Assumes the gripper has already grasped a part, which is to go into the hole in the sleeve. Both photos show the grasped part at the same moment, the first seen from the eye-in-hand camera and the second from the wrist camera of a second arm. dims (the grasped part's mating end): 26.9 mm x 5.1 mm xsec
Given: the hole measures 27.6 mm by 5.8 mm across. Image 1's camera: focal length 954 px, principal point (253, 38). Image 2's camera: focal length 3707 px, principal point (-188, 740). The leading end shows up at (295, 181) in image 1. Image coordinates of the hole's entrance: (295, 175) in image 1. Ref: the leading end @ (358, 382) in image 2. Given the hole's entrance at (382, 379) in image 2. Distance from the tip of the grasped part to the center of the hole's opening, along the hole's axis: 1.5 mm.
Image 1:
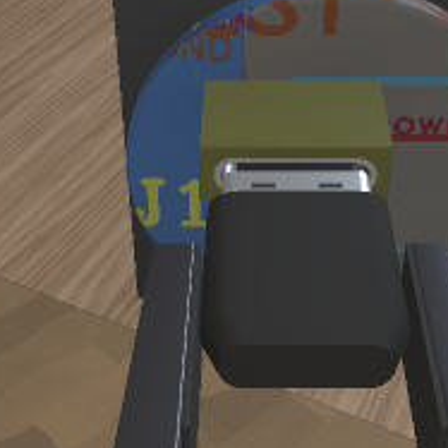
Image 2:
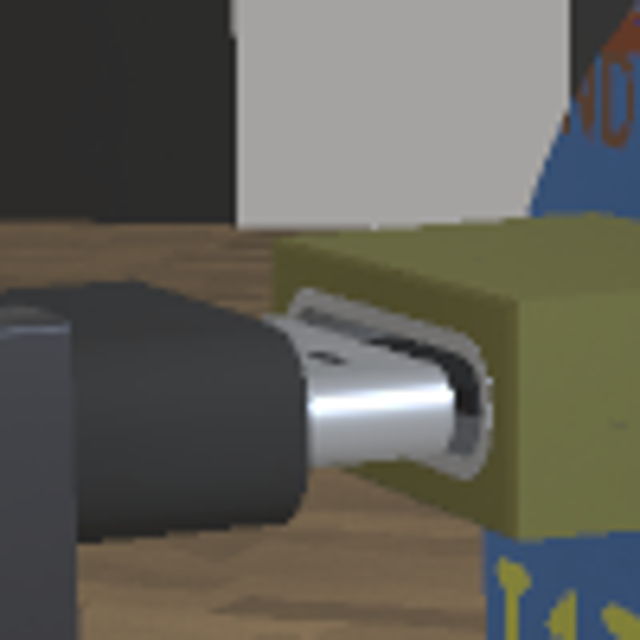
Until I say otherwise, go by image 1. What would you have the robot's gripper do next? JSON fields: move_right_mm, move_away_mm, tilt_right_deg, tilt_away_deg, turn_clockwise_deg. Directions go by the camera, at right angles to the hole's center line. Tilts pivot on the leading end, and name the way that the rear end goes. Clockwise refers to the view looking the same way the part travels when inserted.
{"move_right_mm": 0.0, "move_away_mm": -0.1, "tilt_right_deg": 0, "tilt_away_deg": 0, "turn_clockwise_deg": 0}
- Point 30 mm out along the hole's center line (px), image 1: (301, 296)
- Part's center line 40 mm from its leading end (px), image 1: (306, 354)
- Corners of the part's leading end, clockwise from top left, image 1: (222, 170), (369, 170), (367, 191), (223, 191)
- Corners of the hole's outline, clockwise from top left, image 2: (293, 302), (481, 360), (481, 465), (294, 396)
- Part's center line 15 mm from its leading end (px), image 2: (115, 404)
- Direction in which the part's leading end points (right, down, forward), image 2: [0.96, -0.11, 0.24]
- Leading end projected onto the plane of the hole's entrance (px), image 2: (382, 380)
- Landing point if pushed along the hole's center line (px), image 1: (295, 175)
